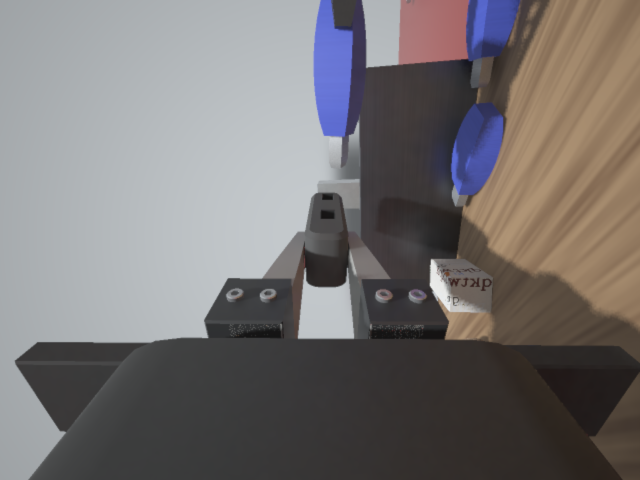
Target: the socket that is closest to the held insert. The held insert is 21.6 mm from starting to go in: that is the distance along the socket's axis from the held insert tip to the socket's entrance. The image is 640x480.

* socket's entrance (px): (327, 214)
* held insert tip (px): (338, 166)
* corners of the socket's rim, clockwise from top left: (321, 209), (334, 209), (334, 218), (321, 218)
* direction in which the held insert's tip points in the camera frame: [-0.02, 0.91, 0.41]
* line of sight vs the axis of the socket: 71°
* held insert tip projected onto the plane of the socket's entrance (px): (337, 214)
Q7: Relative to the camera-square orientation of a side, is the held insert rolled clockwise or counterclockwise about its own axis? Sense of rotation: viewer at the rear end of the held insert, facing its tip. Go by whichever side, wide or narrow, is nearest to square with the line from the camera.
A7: clockwise
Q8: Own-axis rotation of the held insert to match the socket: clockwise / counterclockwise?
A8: counterclockwise
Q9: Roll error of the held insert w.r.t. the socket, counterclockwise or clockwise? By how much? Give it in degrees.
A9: 18° clockwise
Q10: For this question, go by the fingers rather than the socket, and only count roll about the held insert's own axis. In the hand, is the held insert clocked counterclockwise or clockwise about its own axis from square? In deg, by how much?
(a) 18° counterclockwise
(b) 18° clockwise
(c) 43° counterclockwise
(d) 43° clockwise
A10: b
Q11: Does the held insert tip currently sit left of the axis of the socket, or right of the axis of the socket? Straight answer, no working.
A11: right
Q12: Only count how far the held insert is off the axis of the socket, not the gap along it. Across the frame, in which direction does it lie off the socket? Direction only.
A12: right
